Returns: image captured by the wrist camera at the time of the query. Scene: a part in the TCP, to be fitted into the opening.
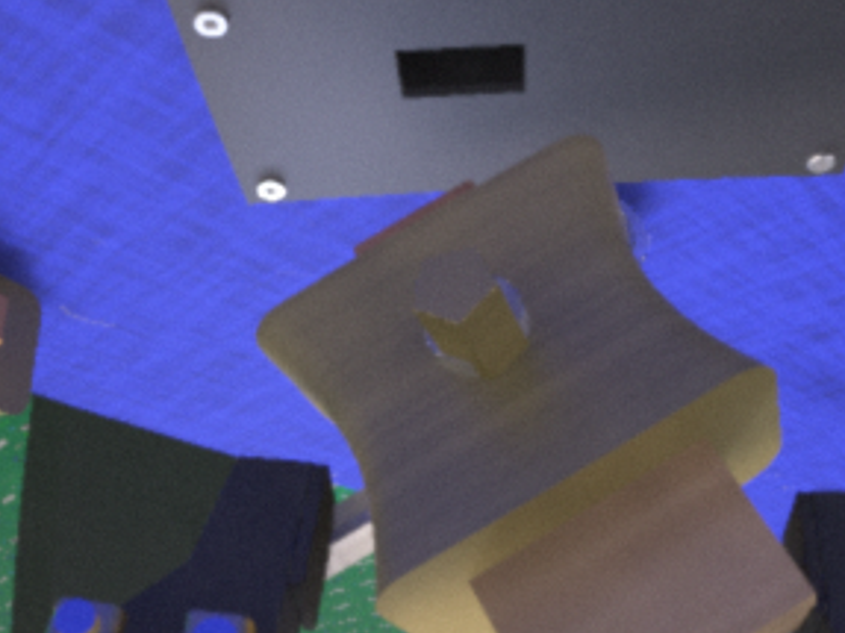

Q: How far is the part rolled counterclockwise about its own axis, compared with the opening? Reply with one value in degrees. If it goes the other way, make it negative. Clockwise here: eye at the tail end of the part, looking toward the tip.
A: +12
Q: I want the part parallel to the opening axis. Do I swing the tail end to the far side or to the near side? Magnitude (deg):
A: Far side, 11°
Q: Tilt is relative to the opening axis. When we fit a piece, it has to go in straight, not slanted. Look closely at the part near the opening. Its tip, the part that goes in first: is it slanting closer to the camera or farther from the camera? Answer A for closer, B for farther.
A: B
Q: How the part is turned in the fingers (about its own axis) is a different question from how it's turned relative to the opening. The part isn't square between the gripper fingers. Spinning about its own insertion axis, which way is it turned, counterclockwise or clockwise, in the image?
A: counterclockwise
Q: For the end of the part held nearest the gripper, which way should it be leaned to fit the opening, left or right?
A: left
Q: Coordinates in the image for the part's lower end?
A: (422, 233)
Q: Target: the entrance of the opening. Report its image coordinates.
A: (461, 71)
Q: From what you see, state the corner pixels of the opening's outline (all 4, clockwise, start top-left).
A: (394, 50), (525, 43), (526, 92), (401, 99)
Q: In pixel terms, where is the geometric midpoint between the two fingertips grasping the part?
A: (561, 503)
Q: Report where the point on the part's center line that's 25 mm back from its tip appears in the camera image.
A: (505, 375)
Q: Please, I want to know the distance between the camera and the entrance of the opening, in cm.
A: 15.6 cm
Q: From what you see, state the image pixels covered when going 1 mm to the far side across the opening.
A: 4.5
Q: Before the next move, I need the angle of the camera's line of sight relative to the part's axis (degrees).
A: 51°
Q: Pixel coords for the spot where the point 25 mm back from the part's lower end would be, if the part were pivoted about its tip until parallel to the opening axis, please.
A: (424, 410)
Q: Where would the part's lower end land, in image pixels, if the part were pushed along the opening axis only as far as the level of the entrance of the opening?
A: (424, 75)
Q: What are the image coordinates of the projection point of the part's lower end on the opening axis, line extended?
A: (463, 228)
